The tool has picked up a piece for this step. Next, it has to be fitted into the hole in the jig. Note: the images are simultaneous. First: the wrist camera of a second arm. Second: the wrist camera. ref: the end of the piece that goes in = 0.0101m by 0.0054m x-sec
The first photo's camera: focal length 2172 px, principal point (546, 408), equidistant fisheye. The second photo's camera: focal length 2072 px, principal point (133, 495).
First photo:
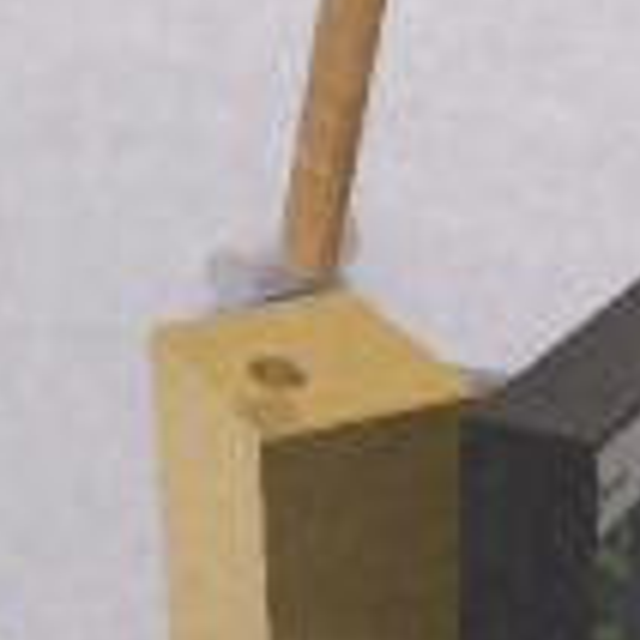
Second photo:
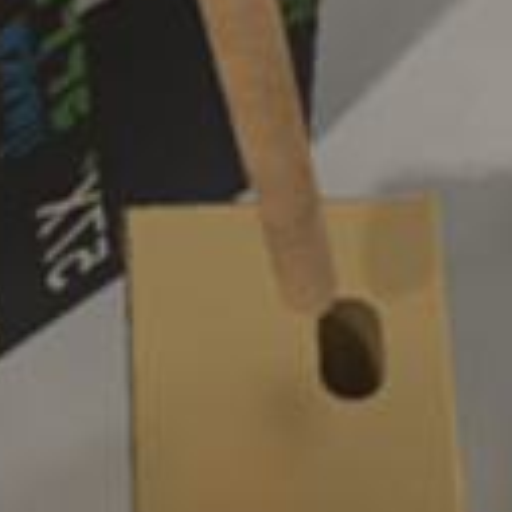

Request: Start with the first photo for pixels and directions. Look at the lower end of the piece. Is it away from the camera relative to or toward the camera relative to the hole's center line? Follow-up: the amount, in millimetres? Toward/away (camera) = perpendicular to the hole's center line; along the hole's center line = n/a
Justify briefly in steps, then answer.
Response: The first photo: leading end at (305, 272), hole at (276, 373)
The second photo: leading end at (309, 289), hole at (350, 348)
Let g be the gap along the axis, d the offset away from the first photo's camera, and s the offset to the right in the first photo
s ≈ 4.3 mm
In the first photo it looks 13.1 mm out along the axis: 0.92 g + 0.4 d = 13.1
In the second photo it looks 4.9 mm out along the axis: 0.41 g - 0.89 d + 0.19 s = 4.9
Solving: g = 13.5 mm, d = 1.6 mm
Answer: Away, 1.6 mm
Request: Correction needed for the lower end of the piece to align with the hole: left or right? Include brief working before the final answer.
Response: Leading end at (305, 272), hole at (276, 373)
Gap along the axis ≈ 13.6 mm
Pushed straight in, it lands at (308, 366)
Its miss has a component of 32.0 px right
Scale that way ≈ 7.46 px/mm
Offset = 32.0 / 7.46 = 4.3 mm
Answer: Left
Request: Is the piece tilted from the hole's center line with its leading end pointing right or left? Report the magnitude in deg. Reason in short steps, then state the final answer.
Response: Leading end at (305, 272)
30 mm back along its center line: (343, 56)
If it were straight, that would be at (299, 52)
The difference has a component of 43.0 px right
At about 7.87 px/mm, that's 43.0 / 7.87 = 5.5 mm
Its back end leans asin(5.5 / 30) = 11° that way, so its leading end points left
Answer: Left, 11°
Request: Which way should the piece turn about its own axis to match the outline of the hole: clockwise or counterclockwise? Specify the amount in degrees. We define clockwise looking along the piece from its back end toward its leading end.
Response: Clockwise, 10°
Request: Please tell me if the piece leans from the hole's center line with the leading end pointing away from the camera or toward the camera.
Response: Away
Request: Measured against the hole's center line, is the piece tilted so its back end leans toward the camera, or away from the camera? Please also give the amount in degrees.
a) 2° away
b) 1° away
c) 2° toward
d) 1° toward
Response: c
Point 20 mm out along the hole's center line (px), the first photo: (271, 232)
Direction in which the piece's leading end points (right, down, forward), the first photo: [-0.20, 0.89, 0.41]
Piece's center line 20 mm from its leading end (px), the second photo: (279, 168)
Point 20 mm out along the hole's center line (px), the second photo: (363, 256)
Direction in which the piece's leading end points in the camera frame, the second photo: [0.20, 0.42, 0.88]
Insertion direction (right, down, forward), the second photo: [0.04, 0.35, 0.94]
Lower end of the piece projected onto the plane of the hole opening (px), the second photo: (304, 350)
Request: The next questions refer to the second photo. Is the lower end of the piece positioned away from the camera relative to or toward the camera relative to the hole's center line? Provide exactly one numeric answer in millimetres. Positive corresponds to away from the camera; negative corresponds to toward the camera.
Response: -0.6
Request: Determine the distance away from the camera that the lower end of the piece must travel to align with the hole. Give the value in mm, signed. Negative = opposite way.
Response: +0.6
